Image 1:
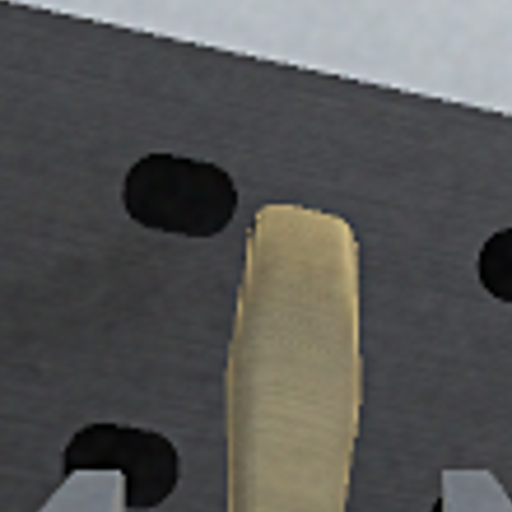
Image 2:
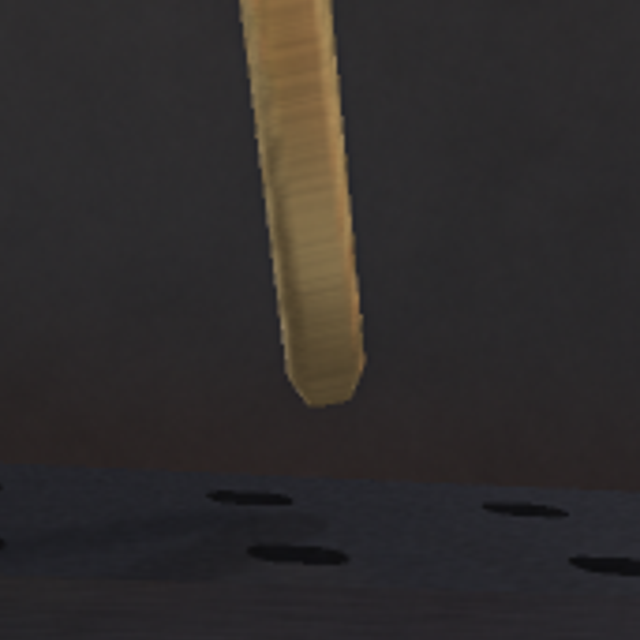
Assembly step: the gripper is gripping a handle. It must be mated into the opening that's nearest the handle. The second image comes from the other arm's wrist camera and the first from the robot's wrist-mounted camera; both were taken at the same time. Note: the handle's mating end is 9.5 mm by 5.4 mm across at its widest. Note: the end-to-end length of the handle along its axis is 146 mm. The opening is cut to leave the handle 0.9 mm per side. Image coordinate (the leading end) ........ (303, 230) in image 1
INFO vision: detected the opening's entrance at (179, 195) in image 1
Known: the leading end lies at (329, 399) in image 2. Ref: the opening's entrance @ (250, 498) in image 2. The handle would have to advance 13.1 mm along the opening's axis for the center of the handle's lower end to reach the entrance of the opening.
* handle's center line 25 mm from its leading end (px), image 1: (299, 292)
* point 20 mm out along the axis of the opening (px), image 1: (236, 210)
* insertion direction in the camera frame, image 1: [-0.30, 0.12, 0.95]
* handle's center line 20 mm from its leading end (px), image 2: (311, 239)
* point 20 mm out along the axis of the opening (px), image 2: (266, 338)
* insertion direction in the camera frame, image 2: [-0.07, 0.95, 0.29]
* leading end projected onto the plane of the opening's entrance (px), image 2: (317, 502)
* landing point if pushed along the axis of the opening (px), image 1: (263, 219)
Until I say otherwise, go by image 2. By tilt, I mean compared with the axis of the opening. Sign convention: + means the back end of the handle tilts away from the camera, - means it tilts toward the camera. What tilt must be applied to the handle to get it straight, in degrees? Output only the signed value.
+15
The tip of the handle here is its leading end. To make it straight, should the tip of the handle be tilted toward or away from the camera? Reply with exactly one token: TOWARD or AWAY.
TOWARD
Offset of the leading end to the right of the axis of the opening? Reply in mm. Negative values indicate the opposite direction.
8.4
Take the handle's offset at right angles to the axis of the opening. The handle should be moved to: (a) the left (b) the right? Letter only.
a
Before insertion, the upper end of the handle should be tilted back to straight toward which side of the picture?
Right
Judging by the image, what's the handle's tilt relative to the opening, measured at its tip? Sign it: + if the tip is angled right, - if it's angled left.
12°
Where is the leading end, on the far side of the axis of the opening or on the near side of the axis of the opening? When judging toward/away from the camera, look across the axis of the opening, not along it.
far side
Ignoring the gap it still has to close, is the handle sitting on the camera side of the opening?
No
